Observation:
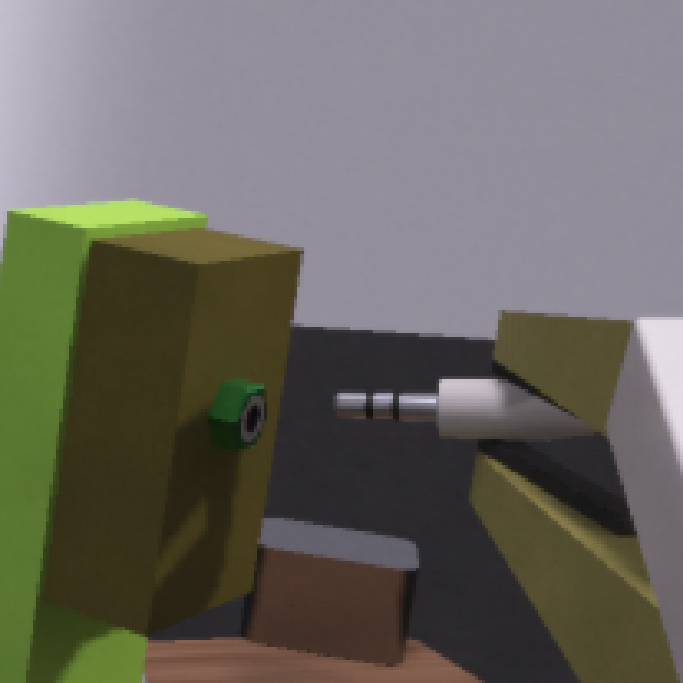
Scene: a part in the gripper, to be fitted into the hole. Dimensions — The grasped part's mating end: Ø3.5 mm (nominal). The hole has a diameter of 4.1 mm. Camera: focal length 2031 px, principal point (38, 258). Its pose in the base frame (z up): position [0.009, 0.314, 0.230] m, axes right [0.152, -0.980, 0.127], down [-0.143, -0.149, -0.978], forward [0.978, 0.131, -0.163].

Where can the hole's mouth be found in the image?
(252, 418)
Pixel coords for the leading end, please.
(336, 404)
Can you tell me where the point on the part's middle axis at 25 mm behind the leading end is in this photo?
(525, 410)
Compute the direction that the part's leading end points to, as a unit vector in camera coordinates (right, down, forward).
[-0.95, -0.01, 0.31]
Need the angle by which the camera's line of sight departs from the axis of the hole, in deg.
65 degrees
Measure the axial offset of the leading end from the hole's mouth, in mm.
10 mm
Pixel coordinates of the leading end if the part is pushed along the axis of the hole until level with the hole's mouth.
(269, 387)
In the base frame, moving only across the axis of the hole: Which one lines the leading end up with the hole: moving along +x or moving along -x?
-x
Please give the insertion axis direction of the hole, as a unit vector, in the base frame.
[0.42, 0.91, 0.00]
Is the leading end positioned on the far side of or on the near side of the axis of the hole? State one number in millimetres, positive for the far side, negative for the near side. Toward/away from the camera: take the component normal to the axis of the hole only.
+3
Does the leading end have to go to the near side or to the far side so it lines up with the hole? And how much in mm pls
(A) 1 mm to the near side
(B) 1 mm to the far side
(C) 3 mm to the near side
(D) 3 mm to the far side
C
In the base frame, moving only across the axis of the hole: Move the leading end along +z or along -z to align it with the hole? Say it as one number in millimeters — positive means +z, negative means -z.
-4
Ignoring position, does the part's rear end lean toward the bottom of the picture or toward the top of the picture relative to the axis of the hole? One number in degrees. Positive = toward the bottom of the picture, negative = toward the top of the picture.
-13
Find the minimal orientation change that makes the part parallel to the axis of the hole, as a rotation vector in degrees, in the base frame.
[9, -4, -15]
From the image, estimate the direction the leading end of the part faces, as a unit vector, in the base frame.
[0.16, 0.97, -0.16]
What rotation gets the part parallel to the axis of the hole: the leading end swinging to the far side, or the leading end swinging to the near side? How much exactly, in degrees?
Far side, 13 degrees
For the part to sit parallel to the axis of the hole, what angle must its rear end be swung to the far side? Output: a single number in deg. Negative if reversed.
-13
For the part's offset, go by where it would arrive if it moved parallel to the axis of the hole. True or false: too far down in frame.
False
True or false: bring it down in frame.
True
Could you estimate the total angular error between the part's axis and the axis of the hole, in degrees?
18 degrees
